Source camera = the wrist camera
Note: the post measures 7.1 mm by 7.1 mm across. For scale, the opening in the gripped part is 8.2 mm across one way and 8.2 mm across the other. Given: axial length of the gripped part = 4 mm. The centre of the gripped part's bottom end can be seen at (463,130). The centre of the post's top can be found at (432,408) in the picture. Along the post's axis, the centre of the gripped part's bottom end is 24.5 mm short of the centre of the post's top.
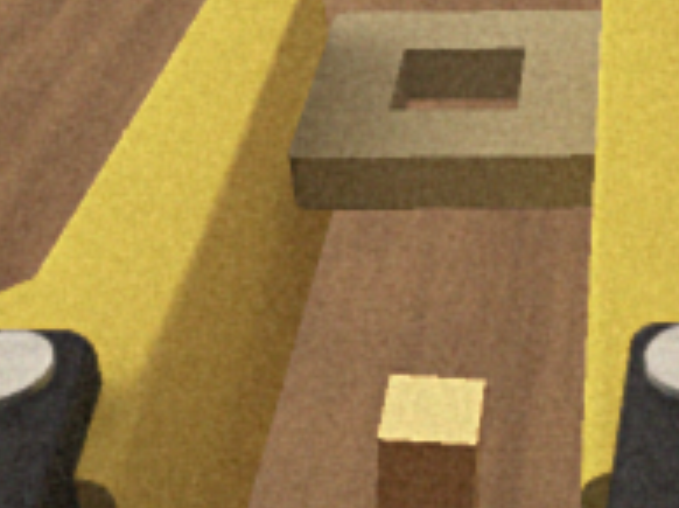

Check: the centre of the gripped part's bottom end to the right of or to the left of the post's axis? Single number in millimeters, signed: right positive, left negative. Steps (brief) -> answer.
Bottom at (463,130), post at (432,408)
Gap along the axis ≈ 24.5 mm
Pushed straight on, it lands at (452,416)
Its miss has a component of 20.4 px right
Scale that way ≈ 13.68 px/mm
Offset = 20.4 / 13.68 = 1.5 mm
So: 1.5
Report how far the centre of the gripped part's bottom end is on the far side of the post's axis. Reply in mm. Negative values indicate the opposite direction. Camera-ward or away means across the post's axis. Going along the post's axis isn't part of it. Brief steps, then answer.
Bottom at (463,130), post at (432,408)
Gap along the axis ≈ 24.5 mm
Pushed straight on, it lands at (452,416)
Its miss has a component of 7.3 px to the near side
Scale that way ≈ 9.08 px/mm
Offset = 7.3 / 9.08 = 0.8 mm
So: -0.8
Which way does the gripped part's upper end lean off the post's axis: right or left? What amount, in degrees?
5° left
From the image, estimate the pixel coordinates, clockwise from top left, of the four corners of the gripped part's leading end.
(342,62), (609,59), (603,209), (293,213)
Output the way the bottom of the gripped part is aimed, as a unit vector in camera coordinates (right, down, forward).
[0.01, 0.88, 0.48]
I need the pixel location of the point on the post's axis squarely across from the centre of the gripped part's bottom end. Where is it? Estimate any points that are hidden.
(440,124)
